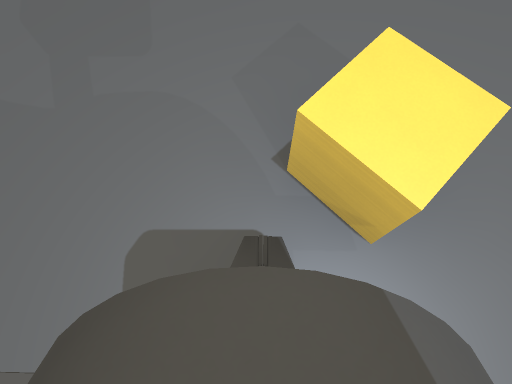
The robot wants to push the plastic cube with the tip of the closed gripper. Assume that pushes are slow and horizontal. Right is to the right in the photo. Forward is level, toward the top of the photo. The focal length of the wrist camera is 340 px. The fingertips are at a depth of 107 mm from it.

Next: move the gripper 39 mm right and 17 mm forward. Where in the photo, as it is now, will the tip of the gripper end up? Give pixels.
(381, 191)

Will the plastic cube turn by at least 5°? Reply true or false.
true
